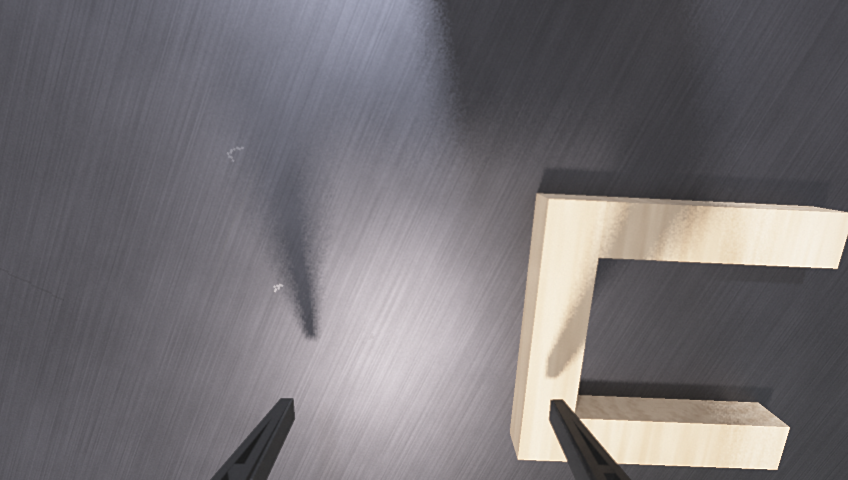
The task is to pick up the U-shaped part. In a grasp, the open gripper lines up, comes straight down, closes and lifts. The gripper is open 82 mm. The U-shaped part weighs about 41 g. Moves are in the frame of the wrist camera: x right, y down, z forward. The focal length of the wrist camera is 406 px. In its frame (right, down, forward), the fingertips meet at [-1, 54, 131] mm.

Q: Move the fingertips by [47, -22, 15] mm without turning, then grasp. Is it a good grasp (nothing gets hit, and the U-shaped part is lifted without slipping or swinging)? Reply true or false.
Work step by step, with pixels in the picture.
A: Open fingertips: [439, 330] and [668, 331]
Their height above the table: 9 mm
Way in: clear.
The fingers overlap it by 6 mm from their tips.
Width at the pads: 18 mm
Once gripped, the pads press on it head-on.
Weight: about 41 g
Center of mass: [635, 335], 31 mm horizontally from the middle of where it's gripped
The pads can hold that.
Answer: true
